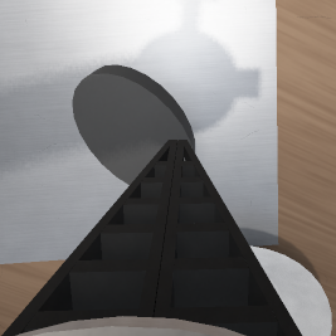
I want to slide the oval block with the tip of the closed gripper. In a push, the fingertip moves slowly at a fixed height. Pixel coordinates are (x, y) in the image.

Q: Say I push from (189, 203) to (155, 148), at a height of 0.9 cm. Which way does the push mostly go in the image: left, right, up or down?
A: up

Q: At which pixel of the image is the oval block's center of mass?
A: (139, 129)

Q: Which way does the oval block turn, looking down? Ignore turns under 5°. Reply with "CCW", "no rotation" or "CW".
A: no rotation
